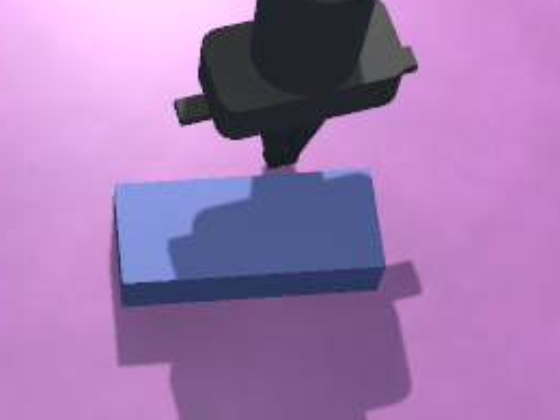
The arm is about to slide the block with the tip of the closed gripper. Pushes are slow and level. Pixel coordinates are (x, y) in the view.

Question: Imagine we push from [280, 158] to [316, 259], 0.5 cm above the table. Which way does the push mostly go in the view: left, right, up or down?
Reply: down

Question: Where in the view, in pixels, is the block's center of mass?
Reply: [246, 237]

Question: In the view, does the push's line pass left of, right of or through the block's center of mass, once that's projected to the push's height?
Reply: Right of it

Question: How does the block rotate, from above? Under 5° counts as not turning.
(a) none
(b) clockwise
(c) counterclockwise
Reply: b
